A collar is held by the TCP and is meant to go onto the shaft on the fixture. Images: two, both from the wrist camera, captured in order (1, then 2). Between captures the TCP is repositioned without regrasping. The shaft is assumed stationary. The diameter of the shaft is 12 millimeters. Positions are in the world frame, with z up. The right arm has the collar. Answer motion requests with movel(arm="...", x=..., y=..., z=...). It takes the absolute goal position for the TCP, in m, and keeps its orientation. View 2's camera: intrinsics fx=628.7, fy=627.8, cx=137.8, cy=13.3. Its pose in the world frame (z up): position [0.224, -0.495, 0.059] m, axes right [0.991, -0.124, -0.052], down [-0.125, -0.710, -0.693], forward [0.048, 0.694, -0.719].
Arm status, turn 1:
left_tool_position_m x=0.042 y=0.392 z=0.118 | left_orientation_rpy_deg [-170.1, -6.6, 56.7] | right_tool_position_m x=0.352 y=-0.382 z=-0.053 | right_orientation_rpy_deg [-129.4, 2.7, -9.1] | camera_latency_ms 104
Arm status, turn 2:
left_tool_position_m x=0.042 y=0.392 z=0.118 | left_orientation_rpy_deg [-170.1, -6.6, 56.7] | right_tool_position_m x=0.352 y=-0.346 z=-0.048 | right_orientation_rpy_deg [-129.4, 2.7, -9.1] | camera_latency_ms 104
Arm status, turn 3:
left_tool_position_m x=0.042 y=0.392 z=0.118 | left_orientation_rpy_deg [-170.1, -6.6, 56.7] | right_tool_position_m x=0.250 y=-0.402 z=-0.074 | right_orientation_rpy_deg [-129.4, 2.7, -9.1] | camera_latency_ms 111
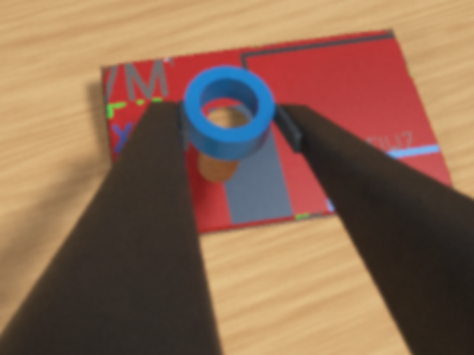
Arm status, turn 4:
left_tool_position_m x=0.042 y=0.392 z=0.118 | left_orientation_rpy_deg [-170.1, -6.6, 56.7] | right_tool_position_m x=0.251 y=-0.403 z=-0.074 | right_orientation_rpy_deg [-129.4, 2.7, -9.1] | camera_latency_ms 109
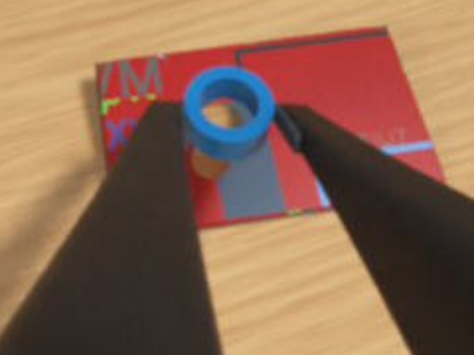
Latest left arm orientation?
[-170.1, -6.6, 56.7]
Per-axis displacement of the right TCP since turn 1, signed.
x=-0.101 y=-0.021 z=-0.021
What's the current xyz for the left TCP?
x=0.042 y=0.392 z=0.118
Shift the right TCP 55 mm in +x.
movel(arm="right", x=0.306, y=-0.403, z=-0.074)
